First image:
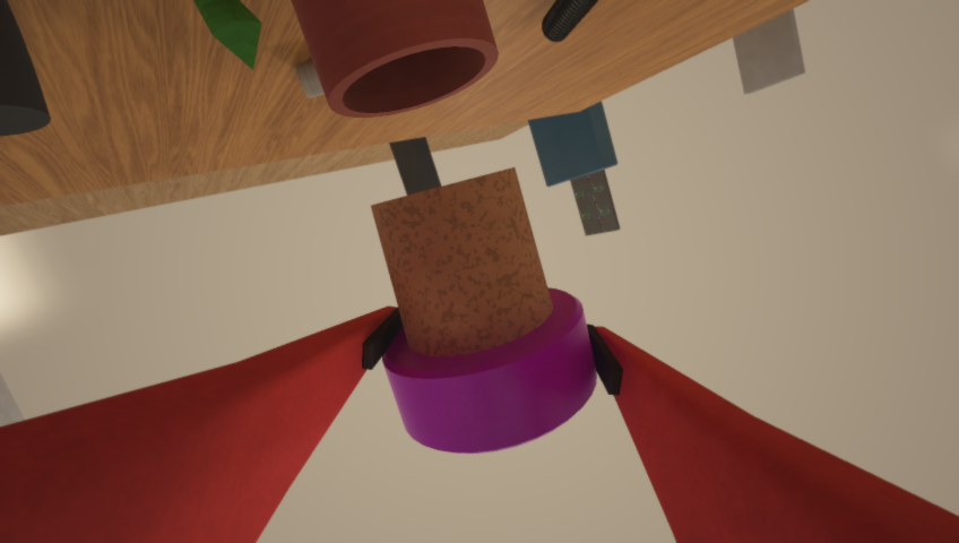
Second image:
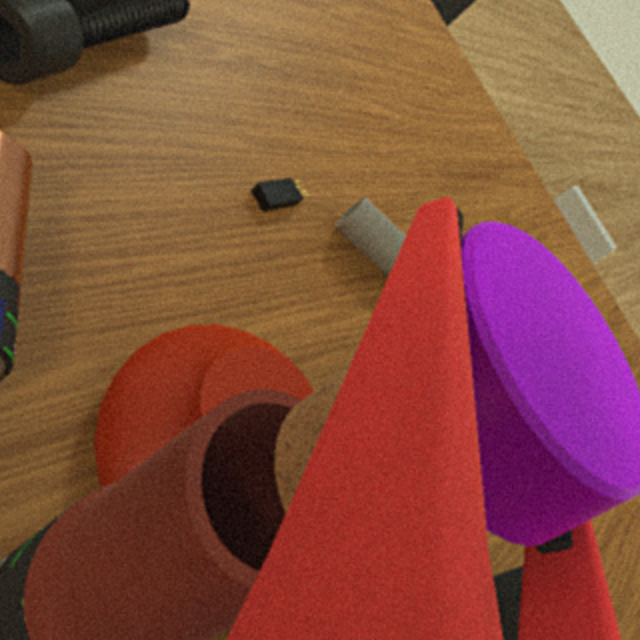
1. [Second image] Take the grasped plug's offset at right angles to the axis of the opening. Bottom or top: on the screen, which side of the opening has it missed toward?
bottom
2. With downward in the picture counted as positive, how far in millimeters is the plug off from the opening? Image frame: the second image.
+5.3 mm
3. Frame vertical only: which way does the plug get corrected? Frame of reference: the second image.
Toward the top
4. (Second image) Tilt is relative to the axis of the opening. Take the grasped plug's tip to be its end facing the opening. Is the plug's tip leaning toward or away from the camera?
It's leaning toward the camera.
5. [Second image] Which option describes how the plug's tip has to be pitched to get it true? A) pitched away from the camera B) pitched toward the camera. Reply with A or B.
A
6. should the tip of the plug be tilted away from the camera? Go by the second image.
yes
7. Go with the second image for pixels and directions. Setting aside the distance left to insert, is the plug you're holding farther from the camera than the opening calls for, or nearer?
Nearer
